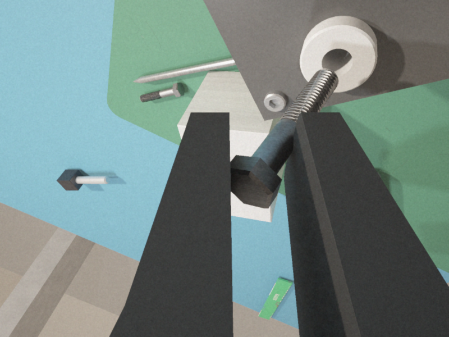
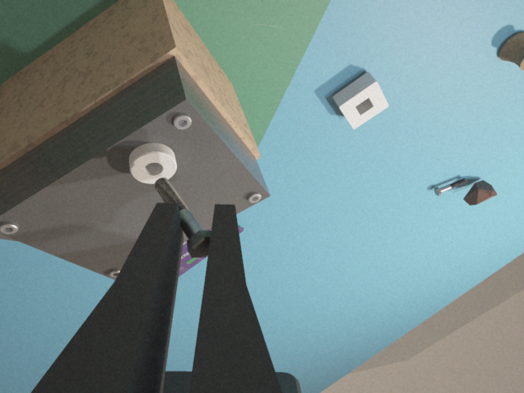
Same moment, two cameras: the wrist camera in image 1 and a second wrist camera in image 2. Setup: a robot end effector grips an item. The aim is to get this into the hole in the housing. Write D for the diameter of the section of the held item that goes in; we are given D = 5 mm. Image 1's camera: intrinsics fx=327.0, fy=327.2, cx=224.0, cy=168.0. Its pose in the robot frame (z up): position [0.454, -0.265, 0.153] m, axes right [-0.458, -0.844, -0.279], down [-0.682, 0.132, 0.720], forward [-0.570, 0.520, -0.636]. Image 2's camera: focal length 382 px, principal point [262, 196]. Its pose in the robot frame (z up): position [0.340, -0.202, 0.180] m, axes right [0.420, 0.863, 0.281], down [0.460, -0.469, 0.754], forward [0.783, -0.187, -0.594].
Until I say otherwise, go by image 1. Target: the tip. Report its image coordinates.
[326, 79]
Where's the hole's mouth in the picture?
[336, 62]
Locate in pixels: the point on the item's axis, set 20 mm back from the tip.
[278, 145]
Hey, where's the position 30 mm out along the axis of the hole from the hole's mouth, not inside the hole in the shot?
[324, 167]
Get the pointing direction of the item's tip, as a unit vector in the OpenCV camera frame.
[0.55, -0.67, 0.50]
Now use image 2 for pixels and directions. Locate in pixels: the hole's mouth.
[153, 169]
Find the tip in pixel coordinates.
[161, 183]
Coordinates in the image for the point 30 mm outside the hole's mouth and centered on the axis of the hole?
[165, 244]
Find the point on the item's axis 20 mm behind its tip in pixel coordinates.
[188, 224]
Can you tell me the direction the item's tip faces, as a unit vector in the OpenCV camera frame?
[-0.55, -0.62, 0.56]
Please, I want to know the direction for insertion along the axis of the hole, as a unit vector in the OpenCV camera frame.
[-0.28, -0.75, 0.59]
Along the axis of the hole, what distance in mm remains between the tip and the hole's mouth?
7 mm
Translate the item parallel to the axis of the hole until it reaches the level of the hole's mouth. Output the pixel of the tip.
[158, 168]
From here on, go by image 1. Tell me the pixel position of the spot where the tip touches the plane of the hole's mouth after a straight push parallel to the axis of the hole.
[329, 61]
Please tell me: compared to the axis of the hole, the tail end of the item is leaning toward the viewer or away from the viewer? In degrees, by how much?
2 deg away
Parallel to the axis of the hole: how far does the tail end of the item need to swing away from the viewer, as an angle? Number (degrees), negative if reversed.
-2
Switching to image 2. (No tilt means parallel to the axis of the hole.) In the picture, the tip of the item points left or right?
left
